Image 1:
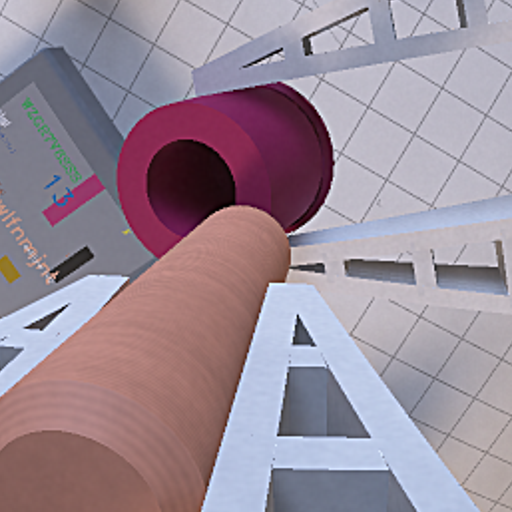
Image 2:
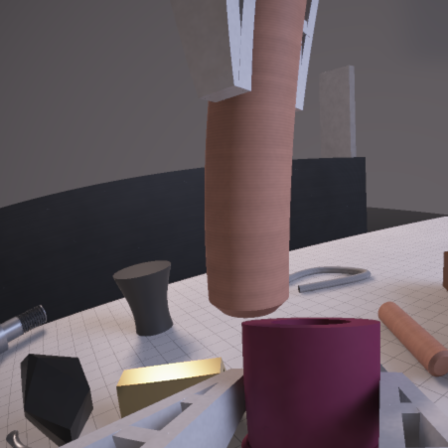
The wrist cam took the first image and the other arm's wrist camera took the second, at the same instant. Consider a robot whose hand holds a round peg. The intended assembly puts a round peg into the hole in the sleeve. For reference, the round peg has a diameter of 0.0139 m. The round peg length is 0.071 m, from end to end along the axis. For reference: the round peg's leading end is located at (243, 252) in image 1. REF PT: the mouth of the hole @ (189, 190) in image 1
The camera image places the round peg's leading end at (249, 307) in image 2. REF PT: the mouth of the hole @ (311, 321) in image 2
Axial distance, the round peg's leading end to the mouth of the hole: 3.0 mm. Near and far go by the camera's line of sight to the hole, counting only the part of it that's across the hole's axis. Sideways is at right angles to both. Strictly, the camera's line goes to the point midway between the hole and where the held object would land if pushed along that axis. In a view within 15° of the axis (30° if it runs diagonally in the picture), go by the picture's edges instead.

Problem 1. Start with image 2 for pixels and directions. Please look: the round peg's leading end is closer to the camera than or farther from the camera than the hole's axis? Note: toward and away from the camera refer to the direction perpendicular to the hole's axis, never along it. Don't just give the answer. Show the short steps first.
Image 2: tip at (249, 307), hole at (311, 321)
Image 1: tip at (243, 252), hole at (189, 190)
Let g be the gap along the axis, d the offset away from image 2's camera, and s the offset to the right in image 2
s ≈ -11.1 mm
In image 2 it looks 2.5 mm out along the axis: 1.0 g + 0.07 d + 0.01 s = 2.5
In image 1 it looks -2.9 mm out along the axis: 0.53 g + 0.85 d - 0.01 s = -2.9
Solving: g = 3.0 mm, d = -5.4 mm
Answer: Closer
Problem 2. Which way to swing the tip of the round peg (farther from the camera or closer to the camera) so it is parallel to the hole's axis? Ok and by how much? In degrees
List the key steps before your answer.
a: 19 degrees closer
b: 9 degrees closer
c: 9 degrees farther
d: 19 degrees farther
Tip at (249, 307)
50 mm back along its center line: (262, 10)
If it were straight, that would be at (267, 52)
The difference has a component of 52.1 px closer to the camera
At about 3.27 px/mm, that's 52.1 / 3.27 = 15.9 mm
Its tail end leans asin(15.9 / 50) = 19° that way, so its tip points farther from the camera
Answer: a
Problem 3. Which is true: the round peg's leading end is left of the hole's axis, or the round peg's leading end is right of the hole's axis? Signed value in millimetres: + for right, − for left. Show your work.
Tip at (249, 307), hole at (311, 321)
Gap along the axis ≈ 3.0 mm
Pushed straight in, it lands at (249, 324)
Its miss has a component of 61.5 px left
Scale that way ≈ 5.52 px/mm
Offset = 61.5 / 5.52 = 11.1 mm
Answer: -11.1
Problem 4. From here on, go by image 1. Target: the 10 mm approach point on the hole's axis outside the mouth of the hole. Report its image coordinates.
(155, 206)
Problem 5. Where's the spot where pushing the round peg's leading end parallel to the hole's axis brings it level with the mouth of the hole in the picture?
(251, 246)
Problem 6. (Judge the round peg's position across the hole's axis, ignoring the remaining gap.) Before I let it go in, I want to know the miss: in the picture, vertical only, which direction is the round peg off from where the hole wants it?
Down
